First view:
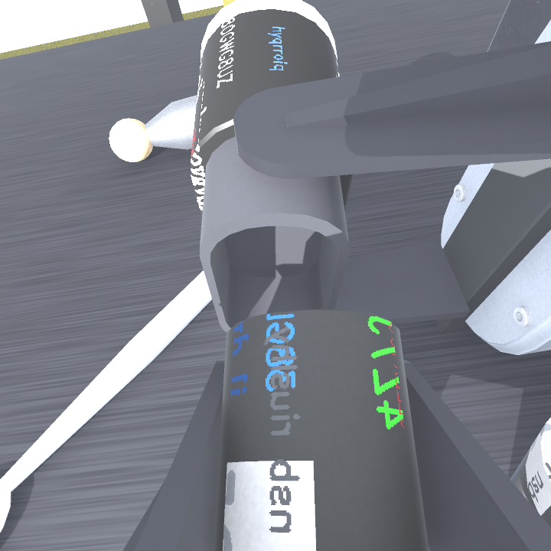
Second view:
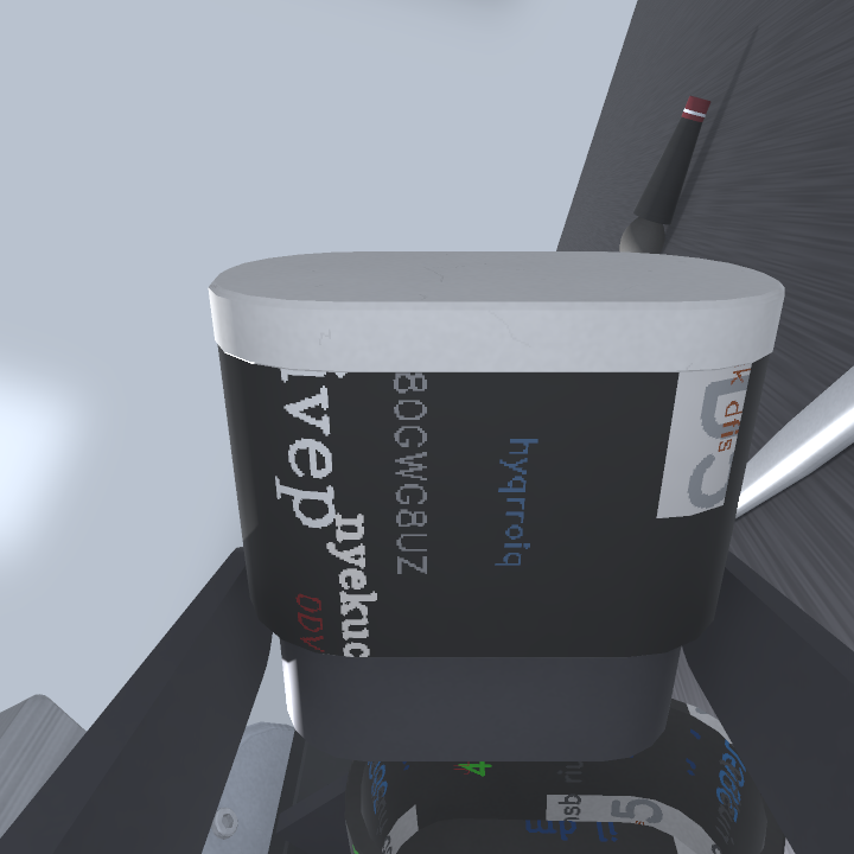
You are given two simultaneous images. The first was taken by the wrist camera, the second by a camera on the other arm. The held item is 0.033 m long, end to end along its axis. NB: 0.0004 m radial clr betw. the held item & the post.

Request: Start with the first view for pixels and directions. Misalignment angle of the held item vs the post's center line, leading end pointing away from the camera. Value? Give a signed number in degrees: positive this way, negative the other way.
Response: -4
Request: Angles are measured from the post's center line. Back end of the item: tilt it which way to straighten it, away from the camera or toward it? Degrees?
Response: Toward the camera, 4°
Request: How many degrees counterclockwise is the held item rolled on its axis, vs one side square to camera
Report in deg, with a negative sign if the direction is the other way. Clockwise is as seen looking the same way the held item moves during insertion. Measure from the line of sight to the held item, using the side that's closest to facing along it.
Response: -1
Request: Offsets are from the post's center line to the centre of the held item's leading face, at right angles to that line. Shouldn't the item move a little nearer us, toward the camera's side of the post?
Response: Yes
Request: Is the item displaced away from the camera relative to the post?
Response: Yes
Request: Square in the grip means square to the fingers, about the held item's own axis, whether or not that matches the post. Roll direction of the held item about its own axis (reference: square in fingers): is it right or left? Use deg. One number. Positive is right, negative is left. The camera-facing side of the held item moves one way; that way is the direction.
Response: -4
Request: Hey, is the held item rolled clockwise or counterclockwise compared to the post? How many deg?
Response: 4 deg counterclockwise
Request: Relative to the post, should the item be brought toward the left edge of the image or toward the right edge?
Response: It should be brought toward the left edge.
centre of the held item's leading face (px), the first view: (311, 359)
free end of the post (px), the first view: (275, 294)
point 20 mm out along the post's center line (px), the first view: (278, 393)
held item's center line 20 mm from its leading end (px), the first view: (315, 462)
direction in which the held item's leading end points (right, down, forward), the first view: [0.00, -0.89, 0.45]
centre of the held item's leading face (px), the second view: (554, 780)
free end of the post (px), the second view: (475, 682)
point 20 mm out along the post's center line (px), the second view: (471, 783)
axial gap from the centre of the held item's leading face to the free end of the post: 10.2 mm
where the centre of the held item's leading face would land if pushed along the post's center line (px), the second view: (560, 724)
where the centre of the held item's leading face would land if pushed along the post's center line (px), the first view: (308, 315)
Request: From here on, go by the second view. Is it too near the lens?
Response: Yes
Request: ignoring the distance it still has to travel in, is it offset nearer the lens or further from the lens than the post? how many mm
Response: nearer the lens, 5.4 mm
